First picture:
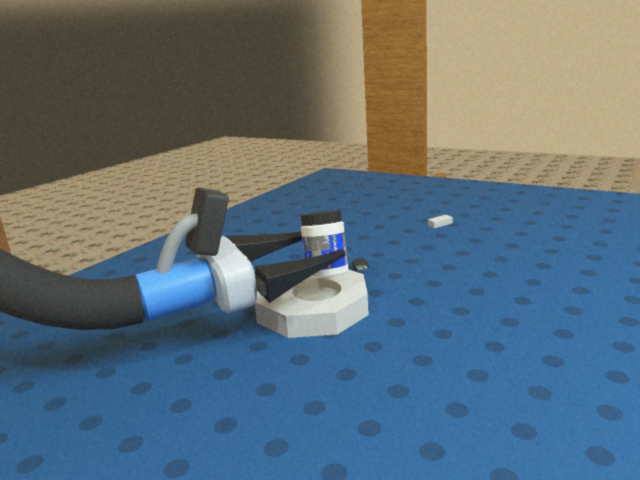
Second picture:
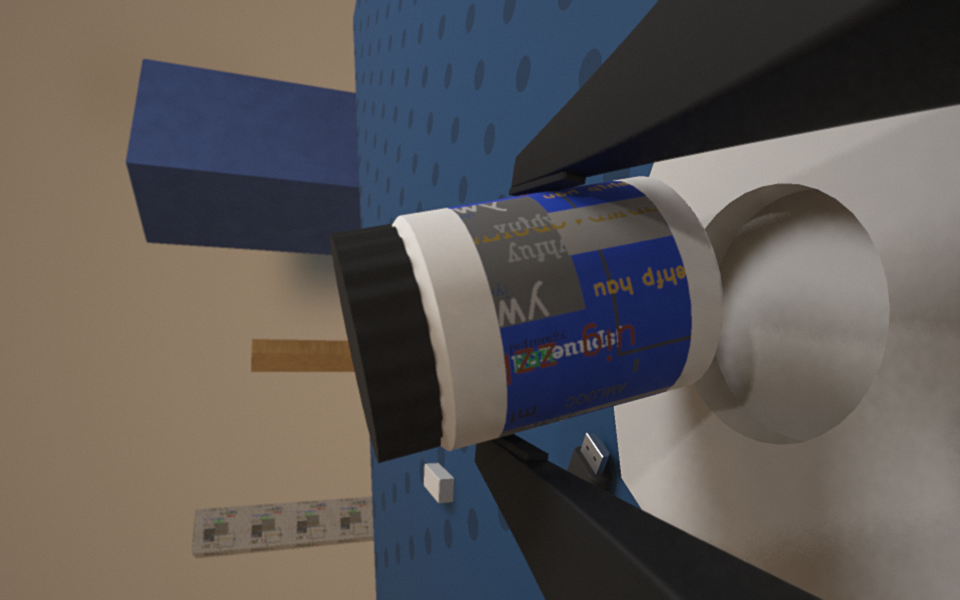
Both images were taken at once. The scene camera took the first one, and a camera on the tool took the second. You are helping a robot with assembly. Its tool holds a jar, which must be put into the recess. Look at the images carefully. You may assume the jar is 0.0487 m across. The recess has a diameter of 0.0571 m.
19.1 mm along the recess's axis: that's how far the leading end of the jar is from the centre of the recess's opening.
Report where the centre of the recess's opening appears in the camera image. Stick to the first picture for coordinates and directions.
(316, 289)
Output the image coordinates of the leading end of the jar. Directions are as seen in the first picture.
(327, 273)
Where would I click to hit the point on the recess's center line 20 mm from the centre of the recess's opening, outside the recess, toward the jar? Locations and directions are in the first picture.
(315, 273)
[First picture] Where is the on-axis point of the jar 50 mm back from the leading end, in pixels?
(322, 230)
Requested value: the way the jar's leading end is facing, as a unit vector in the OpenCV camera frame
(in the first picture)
[0.11, 0.99, 0.09]
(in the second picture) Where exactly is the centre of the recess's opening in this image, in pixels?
(762, 312)
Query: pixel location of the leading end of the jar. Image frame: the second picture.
(658, 281)
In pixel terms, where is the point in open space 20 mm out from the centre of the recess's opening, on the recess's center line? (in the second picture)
(689, 309)
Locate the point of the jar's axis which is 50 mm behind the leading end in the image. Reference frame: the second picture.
(449, 327)
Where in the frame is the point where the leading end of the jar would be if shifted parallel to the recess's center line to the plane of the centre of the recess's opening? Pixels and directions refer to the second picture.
(723, 285)
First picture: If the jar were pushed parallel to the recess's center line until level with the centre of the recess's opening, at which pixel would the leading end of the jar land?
(328, 288)
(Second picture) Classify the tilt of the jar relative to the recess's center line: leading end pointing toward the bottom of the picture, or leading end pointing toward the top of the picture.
up
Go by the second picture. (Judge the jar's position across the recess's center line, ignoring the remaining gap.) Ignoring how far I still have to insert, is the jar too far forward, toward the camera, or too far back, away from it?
It's too far back.
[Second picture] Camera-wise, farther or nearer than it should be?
Farther
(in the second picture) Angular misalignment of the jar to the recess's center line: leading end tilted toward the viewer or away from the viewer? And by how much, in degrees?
toward, 5°
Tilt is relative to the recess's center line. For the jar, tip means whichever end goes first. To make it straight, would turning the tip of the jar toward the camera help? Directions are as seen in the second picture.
No
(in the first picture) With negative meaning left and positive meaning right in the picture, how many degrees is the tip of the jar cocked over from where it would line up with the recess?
2°
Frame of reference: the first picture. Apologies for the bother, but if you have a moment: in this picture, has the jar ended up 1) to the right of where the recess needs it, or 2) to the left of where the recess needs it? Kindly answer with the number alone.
1
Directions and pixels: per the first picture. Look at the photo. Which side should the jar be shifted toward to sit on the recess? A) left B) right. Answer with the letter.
A
